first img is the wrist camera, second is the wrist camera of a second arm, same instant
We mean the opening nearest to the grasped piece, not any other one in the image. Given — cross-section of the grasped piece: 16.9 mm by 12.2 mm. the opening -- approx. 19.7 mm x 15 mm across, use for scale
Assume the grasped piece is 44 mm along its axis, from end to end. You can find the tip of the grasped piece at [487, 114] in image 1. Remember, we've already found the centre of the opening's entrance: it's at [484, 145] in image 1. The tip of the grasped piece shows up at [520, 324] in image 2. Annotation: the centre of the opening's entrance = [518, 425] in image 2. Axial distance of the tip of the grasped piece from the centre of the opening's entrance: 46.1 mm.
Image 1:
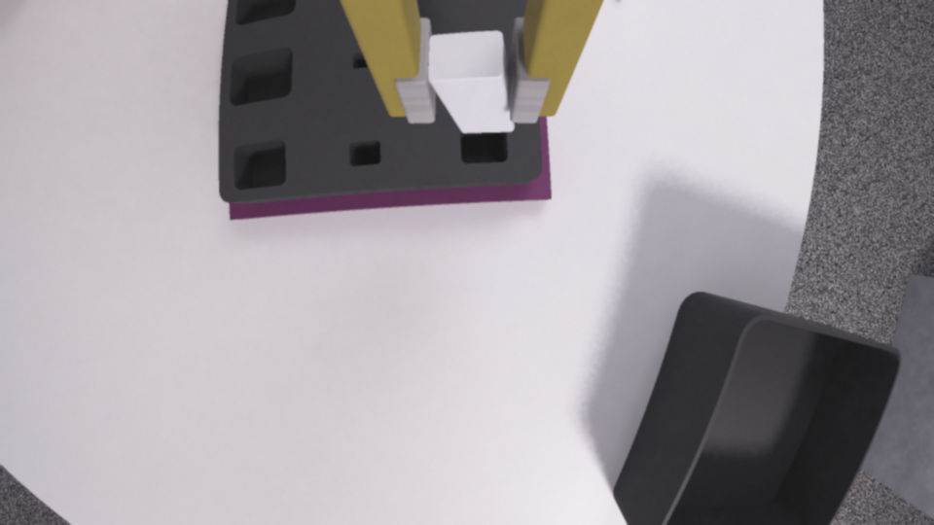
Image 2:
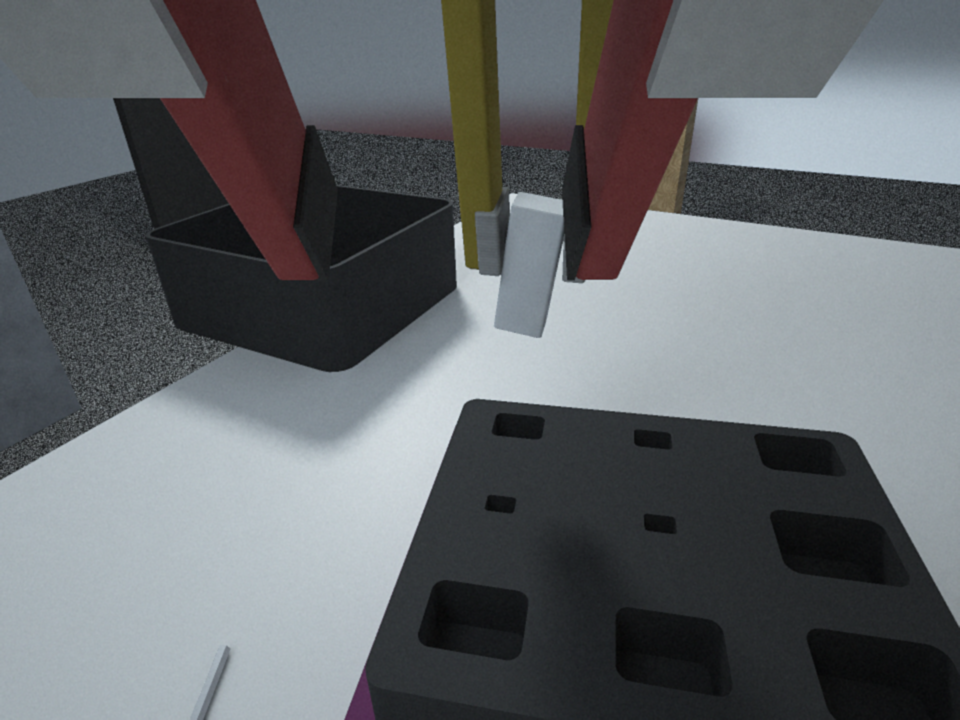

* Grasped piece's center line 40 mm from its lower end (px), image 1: [467, 63]
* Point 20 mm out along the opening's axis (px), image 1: [485, 136]
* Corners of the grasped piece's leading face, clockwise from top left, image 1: [461, 97], [513, 95], [514, 132], [460, 133]
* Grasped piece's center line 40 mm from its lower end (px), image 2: [539, 217]
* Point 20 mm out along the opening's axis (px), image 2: [519, 383]
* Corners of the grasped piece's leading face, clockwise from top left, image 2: [500, 310], [546, 320], [541, 339], [492, 328]
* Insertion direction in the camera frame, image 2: [0.02, 0.86, 0.51]
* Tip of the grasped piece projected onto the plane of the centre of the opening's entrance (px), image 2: [518, 429]
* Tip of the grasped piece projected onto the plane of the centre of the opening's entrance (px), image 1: [482, 139]
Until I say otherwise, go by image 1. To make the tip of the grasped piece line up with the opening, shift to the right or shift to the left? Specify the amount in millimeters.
Right, 1 mm
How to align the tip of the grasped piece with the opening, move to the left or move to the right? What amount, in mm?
Right, 1 mm
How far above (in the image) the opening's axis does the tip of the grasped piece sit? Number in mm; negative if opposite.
+3
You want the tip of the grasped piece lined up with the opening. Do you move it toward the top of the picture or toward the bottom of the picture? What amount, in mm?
Down, 3 mm
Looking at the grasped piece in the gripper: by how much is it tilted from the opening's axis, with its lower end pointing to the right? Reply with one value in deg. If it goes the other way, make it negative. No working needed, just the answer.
+9
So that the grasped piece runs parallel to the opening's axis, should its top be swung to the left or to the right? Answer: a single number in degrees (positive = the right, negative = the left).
+9
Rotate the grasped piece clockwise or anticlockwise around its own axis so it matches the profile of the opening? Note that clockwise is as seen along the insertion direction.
Anticlockwise
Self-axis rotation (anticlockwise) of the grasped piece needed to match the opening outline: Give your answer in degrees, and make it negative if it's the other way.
+3
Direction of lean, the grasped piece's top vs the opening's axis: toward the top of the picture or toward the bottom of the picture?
Up
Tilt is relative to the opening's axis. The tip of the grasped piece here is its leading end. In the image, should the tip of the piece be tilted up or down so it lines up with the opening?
up
